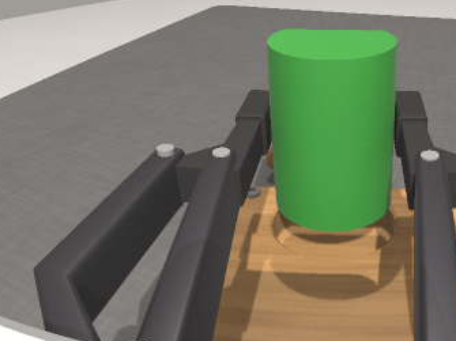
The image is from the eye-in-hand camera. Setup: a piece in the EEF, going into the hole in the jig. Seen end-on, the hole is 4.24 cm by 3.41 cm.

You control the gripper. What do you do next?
It's lined up and straight, so push it straight in.
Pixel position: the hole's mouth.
x=333, y=219
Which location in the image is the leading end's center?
x=333, y=197
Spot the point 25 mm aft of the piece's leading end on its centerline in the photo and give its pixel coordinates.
x=332, y=132
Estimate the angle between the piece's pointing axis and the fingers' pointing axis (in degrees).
90
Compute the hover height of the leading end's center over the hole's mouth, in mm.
9.4
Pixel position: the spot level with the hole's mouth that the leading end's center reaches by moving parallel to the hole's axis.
x=334, y=219
